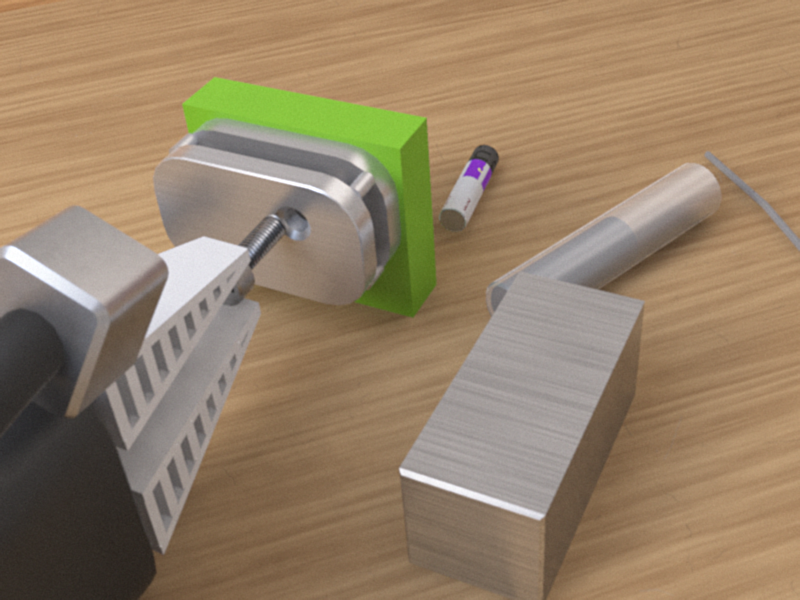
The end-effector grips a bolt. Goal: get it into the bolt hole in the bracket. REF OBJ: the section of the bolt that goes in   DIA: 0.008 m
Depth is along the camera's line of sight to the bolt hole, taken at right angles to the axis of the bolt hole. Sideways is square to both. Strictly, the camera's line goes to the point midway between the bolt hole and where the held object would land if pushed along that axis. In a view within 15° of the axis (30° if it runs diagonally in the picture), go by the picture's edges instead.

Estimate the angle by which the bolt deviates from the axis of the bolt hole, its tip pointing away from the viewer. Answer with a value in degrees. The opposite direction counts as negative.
0
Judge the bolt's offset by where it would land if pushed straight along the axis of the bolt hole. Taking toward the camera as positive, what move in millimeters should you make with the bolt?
4.4 mm
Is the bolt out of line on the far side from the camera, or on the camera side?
On the far side from the camera, 4.4 mm.
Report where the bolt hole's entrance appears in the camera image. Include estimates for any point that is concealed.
(292, 223)
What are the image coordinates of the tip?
(275, 225)
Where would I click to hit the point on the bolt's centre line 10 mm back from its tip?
(257, 244)
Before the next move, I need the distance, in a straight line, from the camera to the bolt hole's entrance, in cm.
32.0 cm
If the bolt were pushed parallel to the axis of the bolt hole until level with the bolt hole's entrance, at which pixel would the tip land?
(277, 222)
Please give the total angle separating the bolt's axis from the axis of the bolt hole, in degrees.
0°
